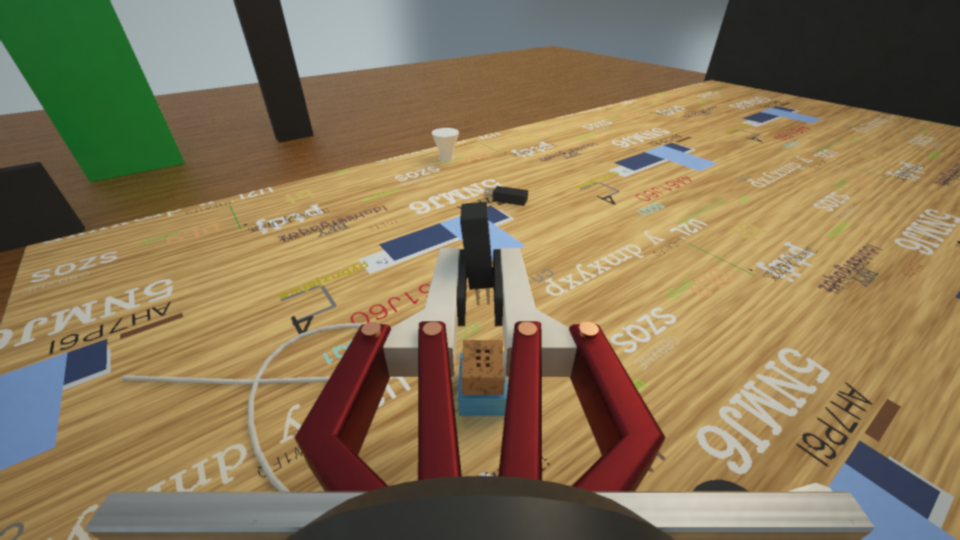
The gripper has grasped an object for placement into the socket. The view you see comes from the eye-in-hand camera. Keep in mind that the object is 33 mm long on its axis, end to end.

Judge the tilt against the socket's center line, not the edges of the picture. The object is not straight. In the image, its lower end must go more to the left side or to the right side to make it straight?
left
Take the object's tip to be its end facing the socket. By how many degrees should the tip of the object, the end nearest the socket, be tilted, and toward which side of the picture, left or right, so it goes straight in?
5.4° to the left
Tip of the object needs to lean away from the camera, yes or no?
Yes
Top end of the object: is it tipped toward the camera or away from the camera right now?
away
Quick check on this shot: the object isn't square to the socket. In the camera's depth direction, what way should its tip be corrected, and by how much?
Away from the camera, 3.6°
